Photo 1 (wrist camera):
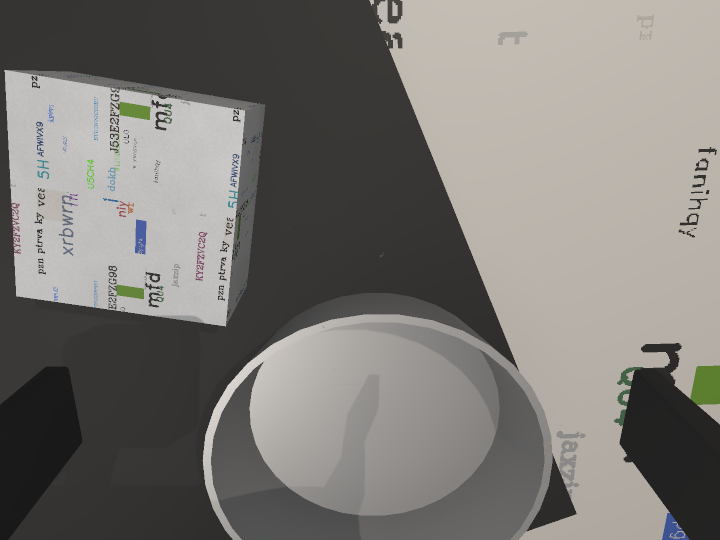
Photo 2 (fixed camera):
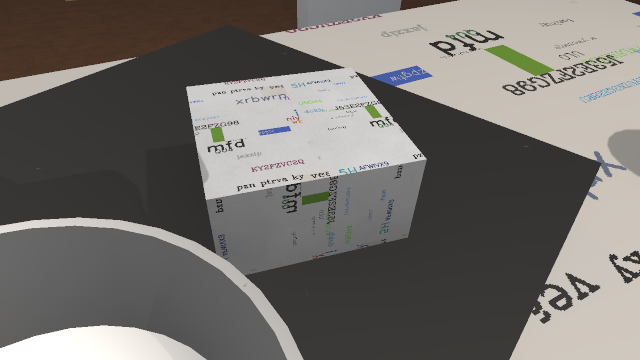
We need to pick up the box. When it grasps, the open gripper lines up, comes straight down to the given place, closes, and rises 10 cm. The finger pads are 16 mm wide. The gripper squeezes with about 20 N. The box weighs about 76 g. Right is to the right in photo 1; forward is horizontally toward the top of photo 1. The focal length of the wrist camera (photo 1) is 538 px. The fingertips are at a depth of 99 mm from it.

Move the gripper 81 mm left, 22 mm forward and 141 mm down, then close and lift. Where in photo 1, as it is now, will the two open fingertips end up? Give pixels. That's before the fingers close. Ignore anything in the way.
(35, 167) and (280, 169)

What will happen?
It's held firmly, and lifts cleanly.
